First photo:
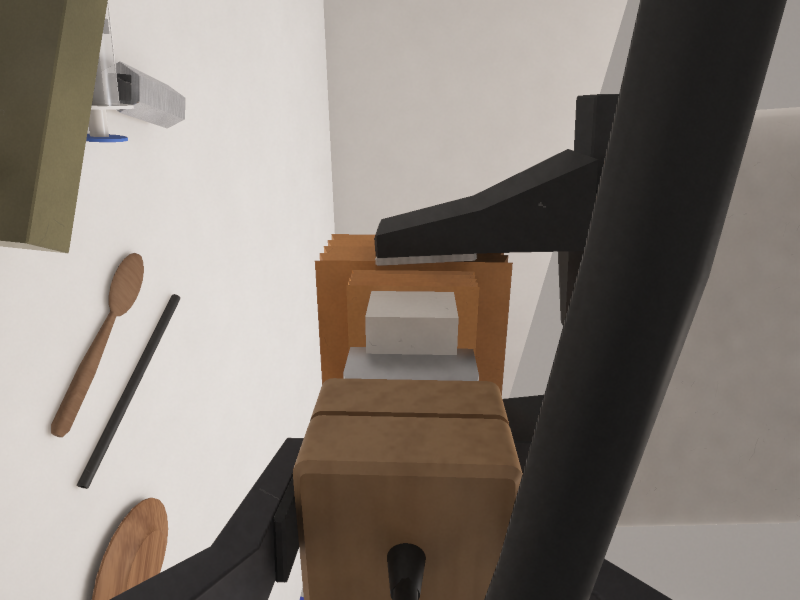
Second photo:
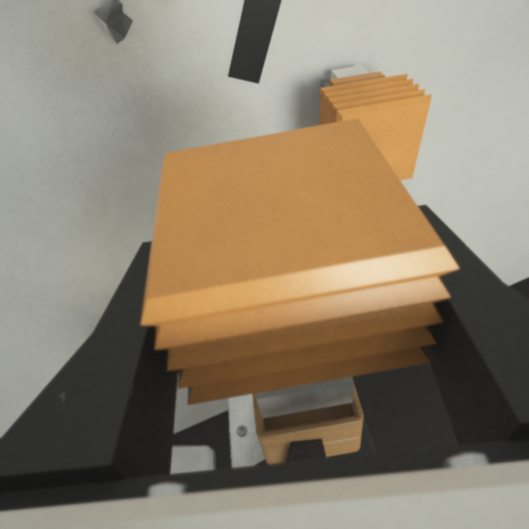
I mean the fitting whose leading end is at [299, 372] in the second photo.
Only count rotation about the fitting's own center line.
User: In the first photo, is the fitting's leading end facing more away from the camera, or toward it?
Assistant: toward

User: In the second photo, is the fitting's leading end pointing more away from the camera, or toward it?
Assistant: away

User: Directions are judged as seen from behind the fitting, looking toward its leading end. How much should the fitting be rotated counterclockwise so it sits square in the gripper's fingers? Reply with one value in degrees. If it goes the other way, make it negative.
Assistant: -4

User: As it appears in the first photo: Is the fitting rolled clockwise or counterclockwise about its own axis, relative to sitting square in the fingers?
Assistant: clockwise
